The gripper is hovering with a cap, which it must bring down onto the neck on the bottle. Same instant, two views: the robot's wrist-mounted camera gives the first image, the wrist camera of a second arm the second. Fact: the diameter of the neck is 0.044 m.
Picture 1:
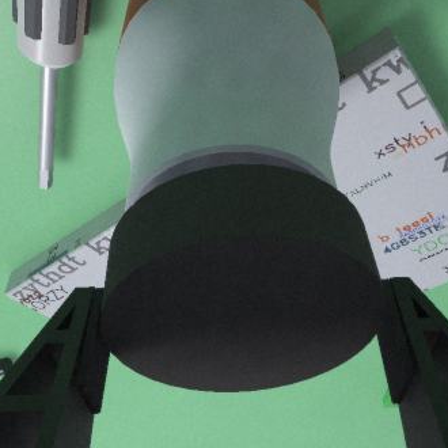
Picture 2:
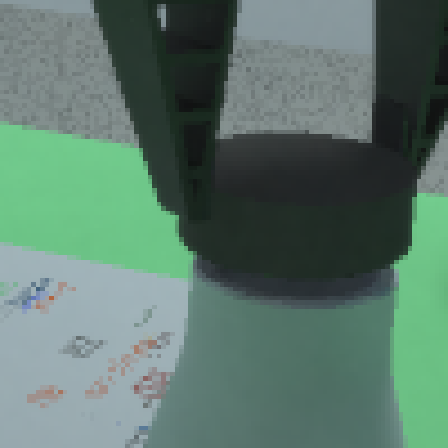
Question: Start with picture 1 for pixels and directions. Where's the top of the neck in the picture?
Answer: (234, 233)
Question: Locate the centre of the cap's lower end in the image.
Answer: (239, 259)
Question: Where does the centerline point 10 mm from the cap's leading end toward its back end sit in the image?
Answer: (243, 302)
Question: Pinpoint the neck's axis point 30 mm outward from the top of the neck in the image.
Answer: (241, 369)
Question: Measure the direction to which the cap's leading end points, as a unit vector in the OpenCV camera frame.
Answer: [-0.07, -0.74, 0.67]
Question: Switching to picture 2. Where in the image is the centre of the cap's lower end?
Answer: (294, 236)
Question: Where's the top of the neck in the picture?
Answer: (295, 265)
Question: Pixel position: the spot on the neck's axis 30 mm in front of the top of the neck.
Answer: (307, 129)
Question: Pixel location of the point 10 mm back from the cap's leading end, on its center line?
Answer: (297, 191)
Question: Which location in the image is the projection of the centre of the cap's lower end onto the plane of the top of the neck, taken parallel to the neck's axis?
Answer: (291, 265)
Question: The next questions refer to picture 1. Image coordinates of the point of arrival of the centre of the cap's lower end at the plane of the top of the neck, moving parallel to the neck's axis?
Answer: (237, 234)
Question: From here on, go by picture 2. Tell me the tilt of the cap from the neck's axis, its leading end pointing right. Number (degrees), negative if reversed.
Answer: 1.1
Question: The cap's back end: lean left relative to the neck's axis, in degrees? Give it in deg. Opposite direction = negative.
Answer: 1.1
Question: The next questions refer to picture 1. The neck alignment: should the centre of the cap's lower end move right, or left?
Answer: left
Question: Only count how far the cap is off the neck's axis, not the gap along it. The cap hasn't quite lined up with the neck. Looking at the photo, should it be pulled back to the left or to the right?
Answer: It should be pulled back to the left.
